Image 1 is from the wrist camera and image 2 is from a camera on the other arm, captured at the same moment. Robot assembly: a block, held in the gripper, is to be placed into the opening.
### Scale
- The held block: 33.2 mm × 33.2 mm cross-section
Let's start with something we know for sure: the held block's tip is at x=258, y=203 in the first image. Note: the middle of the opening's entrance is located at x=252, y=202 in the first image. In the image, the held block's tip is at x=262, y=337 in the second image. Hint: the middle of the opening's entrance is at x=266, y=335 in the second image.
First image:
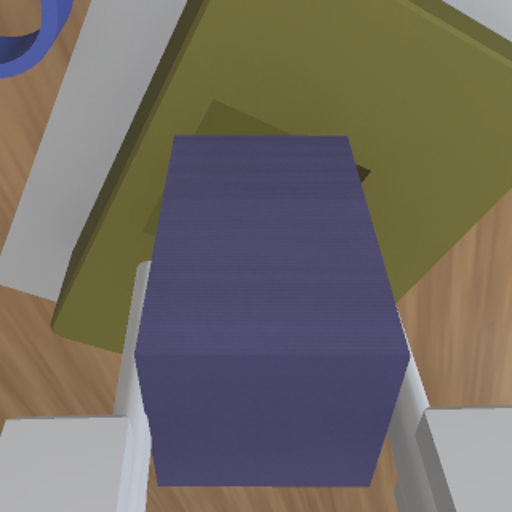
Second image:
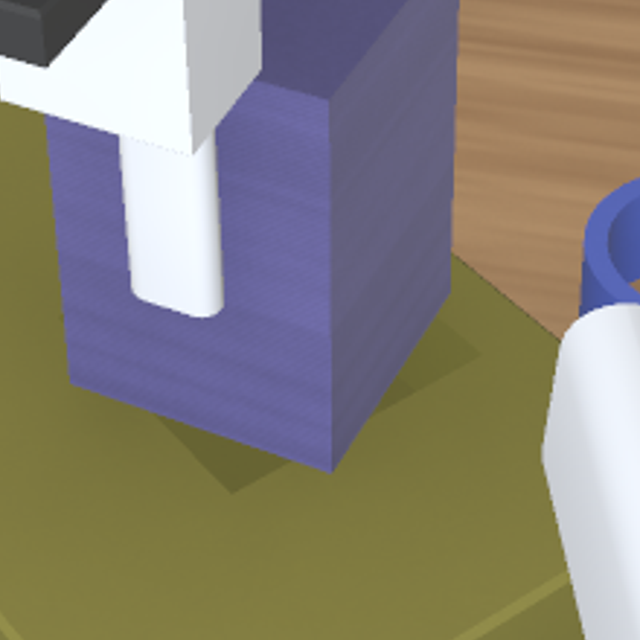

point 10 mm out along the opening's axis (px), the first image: x=254, y=233
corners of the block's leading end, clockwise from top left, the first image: x=174, y=134, x=347, y=135, x=329, y=261, x=184, y=260
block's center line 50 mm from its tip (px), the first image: x=267, y=423
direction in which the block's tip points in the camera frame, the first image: [0.00, -0.62, 0.78]
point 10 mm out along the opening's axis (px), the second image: x=263, y=272
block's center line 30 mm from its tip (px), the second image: x=256, y=134
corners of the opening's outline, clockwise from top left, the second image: x=57, y=316, x=296, y=196, x=483, y=354, x=231, y=494
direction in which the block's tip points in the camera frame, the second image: [0.06, 0.81, 0.59]
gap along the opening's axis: 0.8 mm
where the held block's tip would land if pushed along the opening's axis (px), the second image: x=263, y=342
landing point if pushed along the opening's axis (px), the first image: x=258, y=201
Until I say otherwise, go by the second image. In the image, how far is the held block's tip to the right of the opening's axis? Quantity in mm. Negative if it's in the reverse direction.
-0.4
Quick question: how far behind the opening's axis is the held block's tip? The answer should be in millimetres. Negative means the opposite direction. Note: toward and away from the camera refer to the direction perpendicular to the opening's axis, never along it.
-1.2
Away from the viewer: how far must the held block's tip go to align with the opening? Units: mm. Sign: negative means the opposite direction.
1.2
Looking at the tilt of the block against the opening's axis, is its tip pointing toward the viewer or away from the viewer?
toward
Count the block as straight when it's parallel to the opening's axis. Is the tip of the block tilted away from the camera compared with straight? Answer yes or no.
no
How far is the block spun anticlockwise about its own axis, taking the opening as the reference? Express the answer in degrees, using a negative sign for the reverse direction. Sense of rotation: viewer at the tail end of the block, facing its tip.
27
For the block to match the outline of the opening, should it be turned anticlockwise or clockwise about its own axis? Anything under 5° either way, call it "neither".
clockwise
